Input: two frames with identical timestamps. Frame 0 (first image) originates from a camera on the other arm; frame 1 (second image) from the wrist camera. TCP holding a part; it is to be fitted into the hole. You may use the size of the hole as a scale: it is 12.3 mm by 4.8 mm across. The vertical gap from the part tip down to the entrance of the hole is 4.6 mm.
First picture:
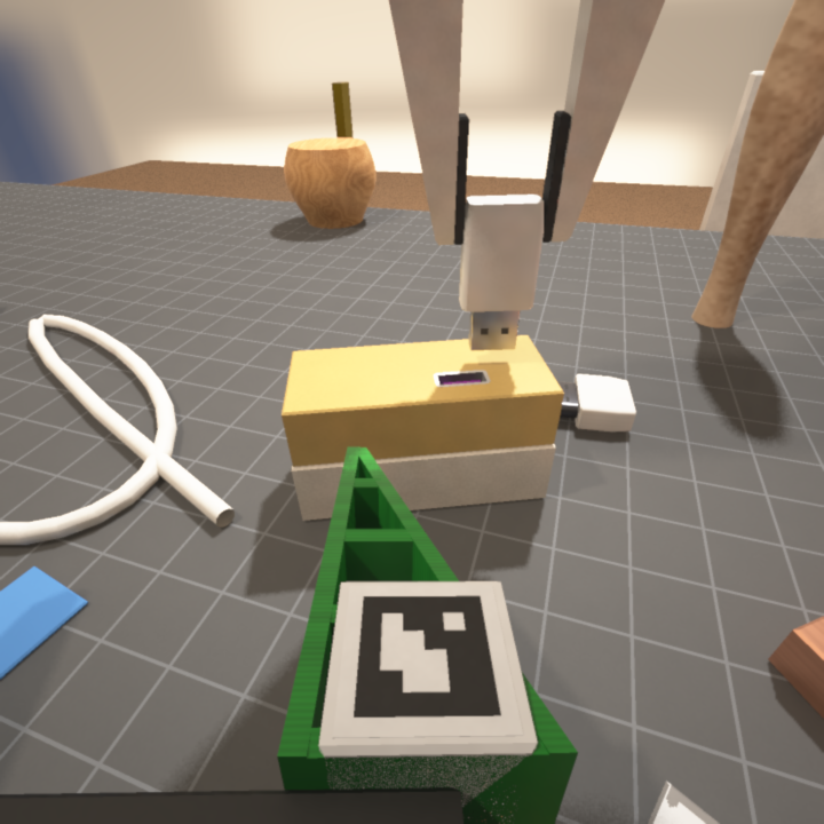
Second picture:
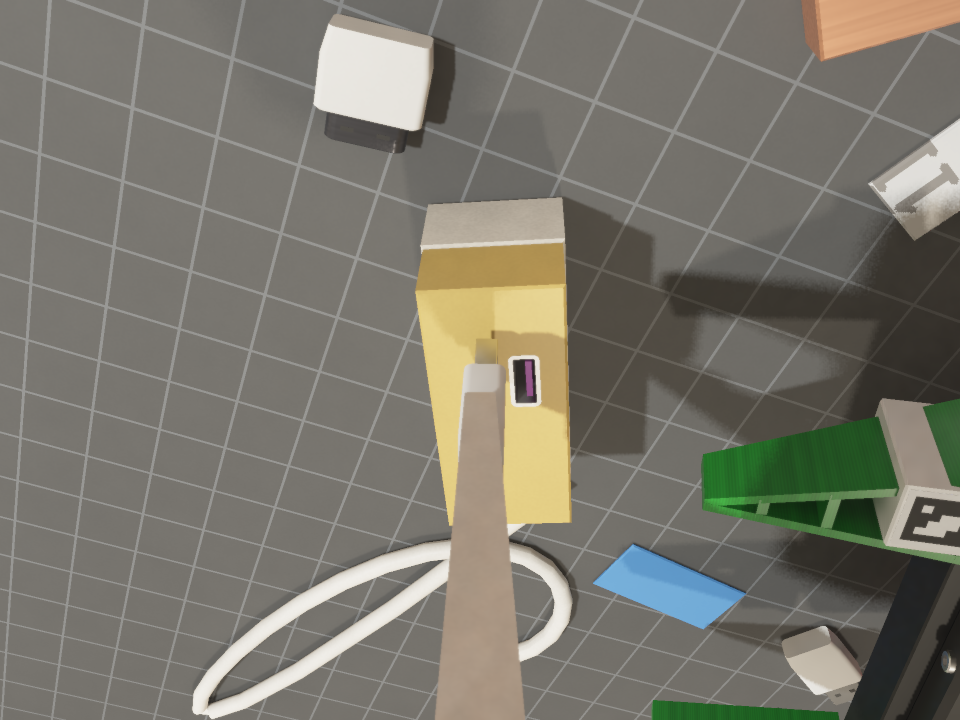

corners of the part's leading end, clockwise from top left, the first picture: [468, 343], [512, 341], [515, 349], [470, 351]
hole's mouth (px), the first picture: [461, 378]
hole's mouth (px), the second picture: [525, 381]
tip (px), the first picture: [491, 346]
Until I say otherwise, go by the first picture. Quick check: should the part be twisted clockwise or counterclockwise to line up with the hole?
counterclockwise
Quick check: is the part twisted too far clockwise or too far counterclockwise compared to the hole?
clockwise
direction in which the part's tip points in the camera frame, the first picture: [0.02, 0.80, 0.60]
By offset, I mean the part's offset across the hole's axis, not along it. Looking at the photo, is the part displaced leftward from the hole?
No
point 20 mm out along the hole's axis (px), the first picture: [465, 306]
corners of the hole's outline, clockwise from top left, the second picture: [512, 359], [534, 358], [537, 402], [515, 403]
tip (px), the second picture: [487, 361]
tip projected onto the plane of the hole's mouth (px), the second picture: [487, 348]
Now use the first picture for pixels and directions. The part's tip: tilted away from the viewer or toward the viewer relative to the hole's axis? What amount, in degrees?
0.0°
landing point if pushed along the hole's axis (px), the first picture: [490, 361]
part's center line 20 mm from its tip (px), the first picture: [498, 274]
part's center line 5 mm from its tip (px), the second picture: [486, 376]
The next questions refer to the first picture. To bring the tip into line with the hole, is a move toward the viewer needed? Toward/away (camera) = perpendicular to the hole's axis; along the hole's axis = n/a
yes
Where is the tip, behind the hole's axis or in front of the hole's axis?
behind
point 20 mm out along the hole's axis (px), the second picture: [525, 444]
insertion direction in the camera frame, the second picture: [0.04, -0.60, 0.80]
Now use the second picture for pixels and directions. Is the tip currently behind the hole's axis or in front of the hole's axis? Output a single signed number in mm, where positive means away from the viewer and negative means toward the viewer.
-8.7
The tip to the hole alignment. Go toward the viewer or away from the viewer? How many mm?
8.7 mm away
